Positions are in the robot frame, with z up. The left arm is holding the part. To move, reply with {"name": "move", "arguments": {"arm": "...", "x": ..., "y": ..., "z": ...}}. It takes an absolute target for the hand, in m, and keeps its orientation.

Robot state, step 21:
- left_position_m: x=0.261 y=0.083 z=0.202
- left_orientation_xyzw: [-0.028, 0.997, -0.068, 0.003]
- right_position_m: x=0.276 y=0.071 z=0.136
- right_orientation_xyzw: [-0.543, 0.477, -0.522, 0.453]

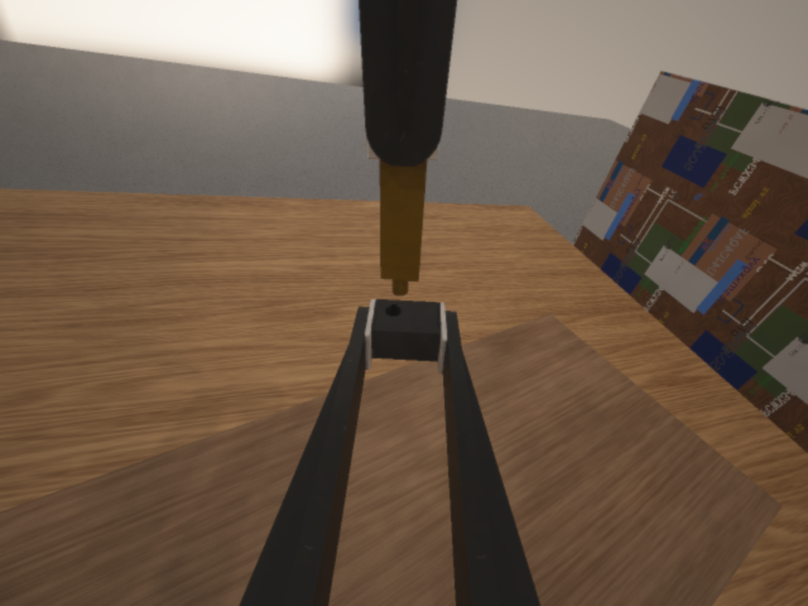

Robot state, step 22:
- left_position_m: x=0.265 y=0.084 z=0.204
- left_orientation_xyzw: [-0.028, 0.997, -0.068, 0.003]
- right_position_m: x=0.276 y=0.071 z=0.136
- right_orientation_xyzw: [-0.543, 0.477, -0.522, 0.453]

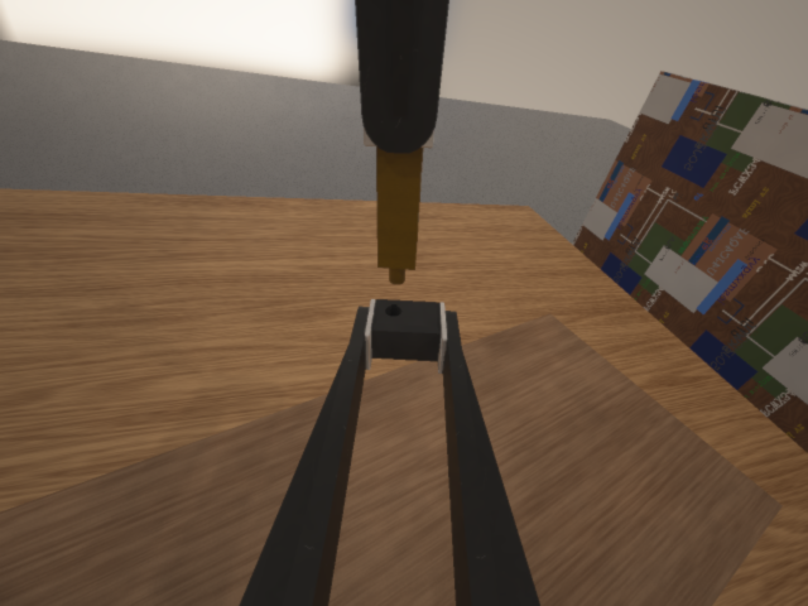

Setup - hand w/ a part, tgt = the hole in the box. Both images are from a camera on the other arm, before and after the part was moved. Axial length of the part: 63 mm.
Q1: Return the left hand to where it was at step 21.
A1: {"name": "move", "arguments": {"arm": "left", "x": 0.261, "y": 0.083, "z": 0.202}}
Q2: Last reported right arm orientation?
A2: [-0.543, 0.477, -0.522, 0.453]
